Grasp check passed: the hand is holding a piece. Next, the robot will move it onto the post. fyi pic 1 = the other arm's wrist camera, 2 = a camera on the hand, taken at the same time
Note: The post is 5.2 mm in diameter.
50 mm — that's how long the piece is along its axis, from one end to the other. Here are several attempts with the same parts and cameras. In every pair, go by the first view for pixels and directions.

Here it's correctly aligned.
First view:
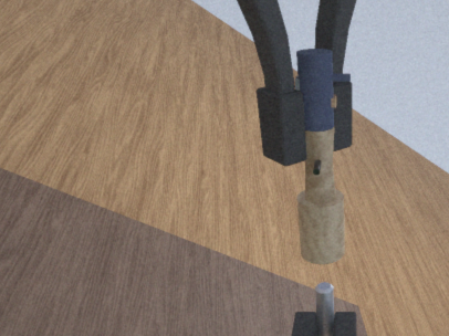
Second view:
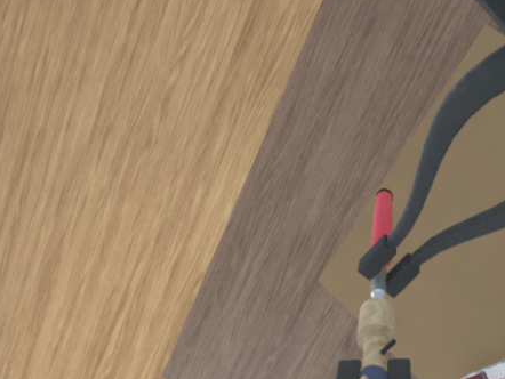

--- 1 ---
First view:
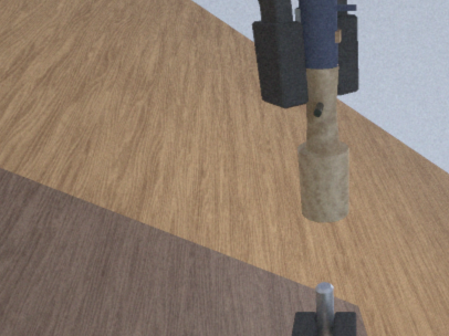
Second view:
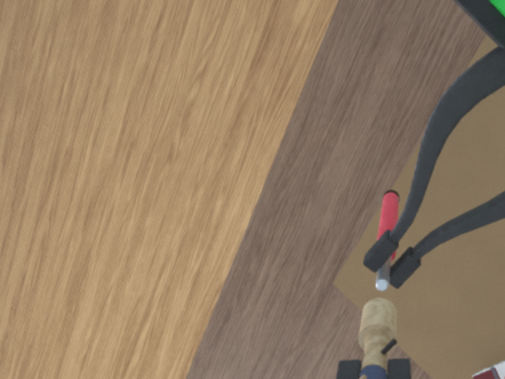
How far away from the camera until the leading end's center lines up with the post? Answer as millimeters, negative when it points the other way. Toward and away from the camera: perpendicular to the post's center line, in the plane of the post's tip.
2

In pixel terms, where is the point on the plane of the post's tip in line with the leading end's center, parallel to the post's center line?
[328, 290]

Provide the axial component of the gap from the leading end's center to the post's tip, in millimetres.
24
